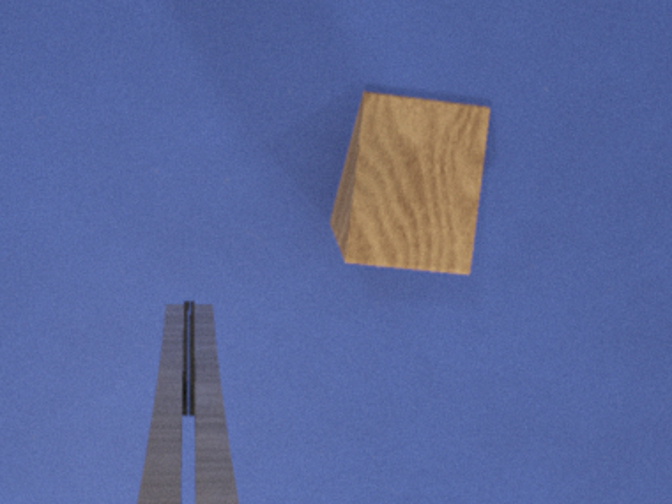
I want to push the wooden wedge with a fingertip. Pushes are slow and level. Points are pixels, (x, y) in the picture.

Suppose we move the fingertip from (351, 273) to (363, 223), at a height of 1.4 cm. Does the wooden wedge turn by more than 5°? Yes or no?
Yes

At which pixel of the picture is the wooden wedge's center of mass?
(406, 196)
